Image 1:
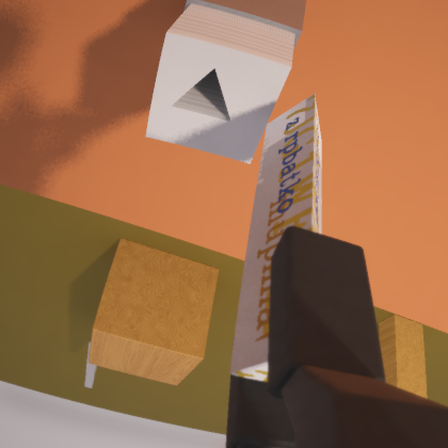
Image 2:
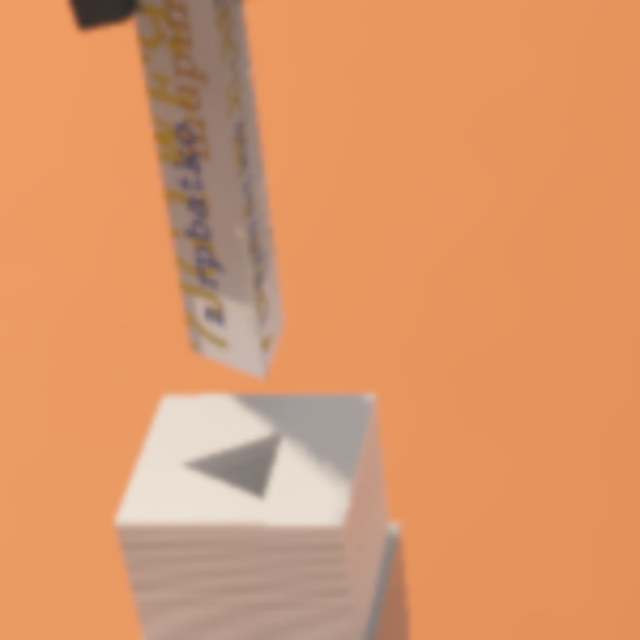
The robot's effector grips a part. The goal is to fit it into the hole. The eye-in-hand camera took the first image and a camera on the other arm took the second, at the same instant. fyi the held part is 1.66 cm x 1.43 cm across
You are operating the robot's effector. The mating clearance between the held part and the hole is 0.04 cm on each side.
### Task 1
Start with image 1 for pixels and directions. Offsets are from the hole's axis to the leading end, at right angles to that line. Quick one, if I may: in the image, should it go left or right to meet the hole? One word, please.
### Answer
left
